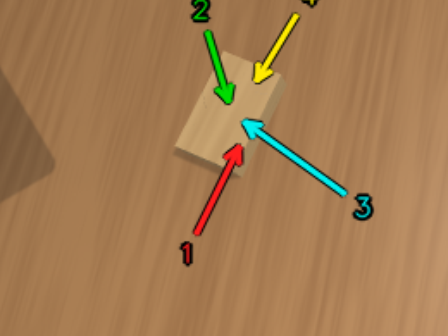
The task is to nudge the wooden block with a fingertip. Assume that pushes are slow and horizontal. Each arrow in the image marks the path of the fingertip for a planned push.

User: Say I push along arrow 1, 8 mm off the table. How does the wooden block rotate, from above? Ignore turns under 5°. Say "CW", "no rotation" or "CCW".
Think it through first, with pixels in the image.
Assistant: The push goes from [196, 232] to [238, 147].
In the image, it goes mostly up.
The center of mass is at [232, 114].
The push's line passes right of the center of mass.
Pushing up, right of the center of mass, turns it counterclockwise.
Answer: CCW
